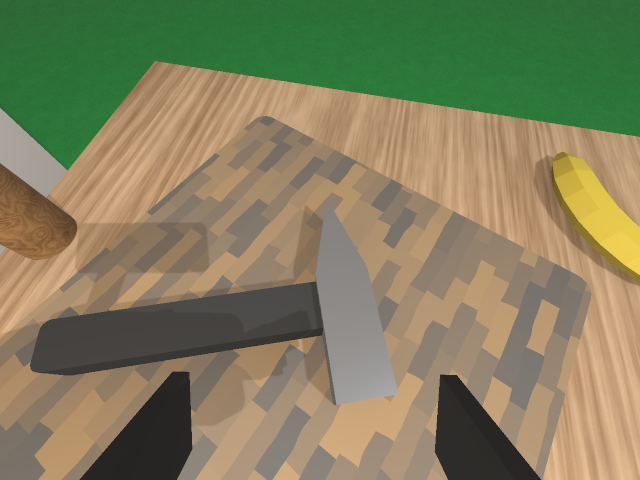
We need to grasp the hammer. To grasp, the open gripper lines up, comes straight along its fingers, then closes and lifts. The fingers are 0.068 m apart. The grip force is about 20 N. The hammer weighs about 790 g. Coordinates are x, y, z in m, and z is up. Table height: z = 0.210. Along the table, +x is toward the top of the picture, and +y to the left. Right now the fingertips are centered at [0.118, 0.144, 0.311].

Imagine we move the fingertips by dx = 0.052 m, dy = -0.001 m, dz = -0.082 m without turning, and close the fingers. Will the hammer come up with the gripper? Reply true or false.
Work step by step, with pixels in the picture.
Open fingertips: [259, 305] and [372, 306]
Their height above the table: 0.020 m
Way in: a finger hits the hammer at [384, 338].
Answer: false

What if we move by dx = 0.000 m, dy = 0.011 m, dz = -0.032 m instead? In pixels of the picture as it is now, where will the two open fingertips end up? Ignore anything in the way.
[195, 406] and [376, 408]

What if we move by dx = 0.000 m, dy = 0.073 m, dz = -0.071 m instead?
[92, 404] and [233, 406]
